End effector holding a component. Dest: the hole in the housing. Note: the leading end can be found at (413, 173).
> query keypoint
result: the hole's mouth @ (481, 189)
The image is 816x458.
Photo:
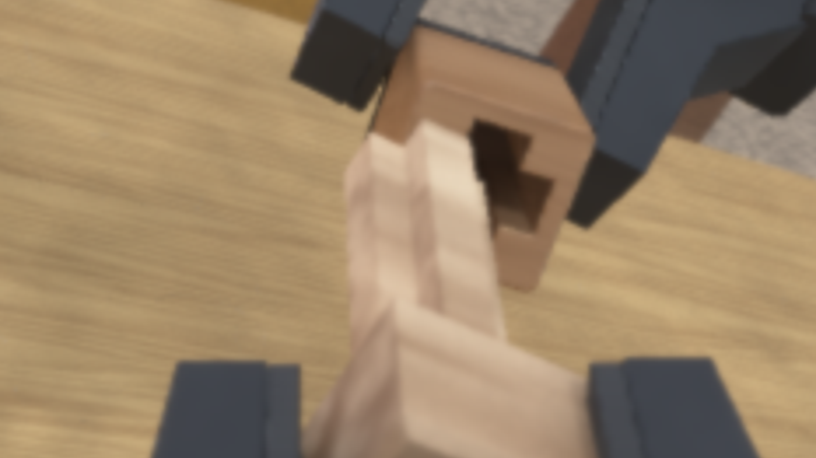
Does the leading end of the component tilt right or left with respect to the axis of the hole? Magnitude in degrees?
Right, 4°
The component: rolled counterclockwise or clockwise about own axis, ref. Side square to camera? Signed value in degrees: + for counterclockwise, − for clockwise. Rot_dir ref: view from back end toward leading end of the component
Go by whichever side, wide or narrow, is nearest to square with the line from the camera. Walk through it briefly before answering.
Across its leading end, its midline runs from (364, 151) to (461, 194)
Square to the camera, that would run from (358, 178) to (468, 168)
So it's rolled about 34° clockwise
Final answer: -34
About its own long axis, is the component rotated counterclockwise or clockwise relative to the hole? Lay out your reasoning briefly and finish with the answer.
Across its leading end, its midline runs from (364, 151) to (461, 194)
Matched to the hole, that would run from (361, 158) to (465, 187)
So it's rolled about 10° clockwise
Final answer: Clockwise
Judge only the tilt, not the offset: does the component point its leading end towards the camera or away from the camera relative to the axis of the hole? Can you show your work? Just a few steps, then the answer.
Leading end at (413, 173)
30 mm back along its center line: (431, 367)
If it were straight, that would be at (436, 290)
The difference has a component of 78.1 px away from the camera
At about 11.45 px/mm, that's 78.1 / 11.45 = 6.8 mm
Its back end leans asin(6.8 / 30) = 13° that way, so its leading end points towards the camera
Final answer: Towards
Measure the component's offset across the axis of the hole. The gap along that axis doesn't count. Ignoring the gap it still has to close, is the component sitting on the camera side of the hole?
Yes
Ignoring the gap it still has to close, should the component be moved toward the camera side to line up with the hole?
No
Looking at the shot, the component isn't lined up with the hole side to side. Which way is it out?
Left
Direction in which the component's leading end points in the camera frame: [0.00, -0.55, 0.83]
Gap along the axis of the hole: 4.6 mm
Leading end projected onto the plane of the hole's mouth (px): (410, 158)
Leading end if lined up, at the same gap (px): (485, 204)
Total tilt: 14°
